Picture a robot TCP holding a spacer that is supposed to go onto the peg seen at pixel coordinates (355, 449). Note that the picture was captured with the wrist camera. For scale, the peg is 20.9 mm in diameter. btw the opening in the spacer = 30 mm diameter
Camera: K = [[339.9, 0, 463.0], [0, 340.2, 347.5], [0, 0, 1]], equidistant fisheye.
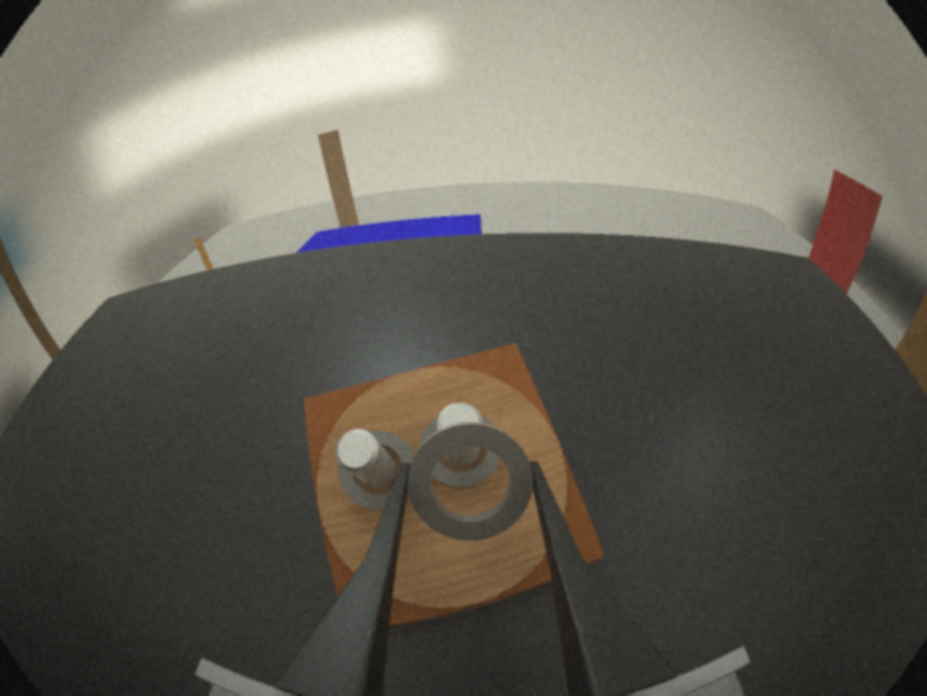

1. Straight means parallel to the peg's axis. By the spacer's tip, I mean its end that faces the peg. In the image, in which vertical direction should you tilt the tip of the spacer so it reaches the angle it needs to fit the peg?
Down
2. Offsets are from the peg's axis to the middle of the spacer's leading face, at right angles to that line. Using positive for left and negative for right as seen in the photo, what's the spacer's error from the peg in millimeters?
-51.9 mm
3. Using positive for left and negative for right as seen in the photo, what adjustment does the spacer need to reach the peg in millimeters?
+51.9 mm
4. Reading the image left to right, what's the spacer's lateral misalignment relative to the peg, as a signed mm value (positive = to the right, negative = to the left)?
+51.9 mm
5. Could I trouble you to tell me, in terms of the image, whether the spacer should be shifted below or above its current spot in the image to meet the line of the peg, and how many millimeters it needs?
Above, 15.0 mm
